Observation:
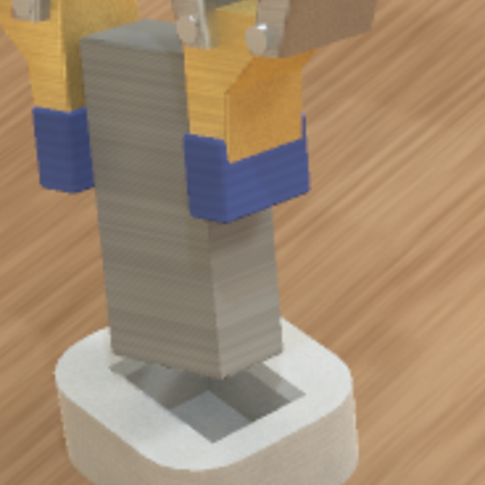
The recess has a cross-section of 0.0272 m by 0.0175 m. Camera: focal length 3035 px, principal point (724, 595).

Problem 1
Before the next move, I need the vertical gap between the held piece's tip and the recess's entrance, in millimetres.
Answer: 7 mm

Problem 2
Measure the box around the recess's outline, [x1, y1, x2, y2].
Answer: [122, 329, 291, 435]

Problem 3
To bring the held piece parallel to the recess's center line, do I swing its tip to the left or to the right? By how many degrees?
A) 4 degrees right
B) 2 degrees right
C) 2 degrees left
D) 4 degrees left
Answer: B

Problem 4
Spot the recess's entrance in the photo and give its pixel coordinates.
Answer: (206, 381)

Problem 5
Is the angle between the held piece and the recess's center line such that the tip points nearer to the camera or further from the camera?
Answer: Nearer

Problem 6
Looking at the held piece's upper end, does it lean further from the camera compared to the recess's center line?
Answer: Yes

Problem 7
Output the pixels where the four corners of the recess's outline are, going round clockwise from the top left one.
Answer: (122, 368), (200, 329), (291, 394), (212, 435)

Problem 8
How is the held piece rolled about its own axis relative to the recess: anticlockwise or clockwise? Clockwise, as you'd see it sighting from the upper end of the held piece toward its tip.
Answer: Anticlockwise

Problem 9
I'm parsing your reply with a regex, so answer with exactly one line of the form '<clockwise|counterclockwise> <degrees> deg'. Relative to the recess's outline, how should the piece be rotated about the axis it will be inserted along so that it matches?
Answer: clockwise 13 deg

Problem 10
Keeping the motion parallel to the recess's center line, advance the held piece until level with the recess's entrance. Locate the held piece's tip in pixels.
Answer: (201, 384)

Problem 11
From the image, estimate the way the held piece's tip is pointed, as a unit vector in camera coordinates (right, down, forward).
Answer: [0.02, 0.91, 0.41]

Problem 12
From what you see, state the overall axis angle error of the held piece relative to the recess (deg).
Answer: 17 degrees

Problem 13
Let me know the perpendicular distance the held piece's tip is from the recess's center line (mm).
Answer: 1 mm
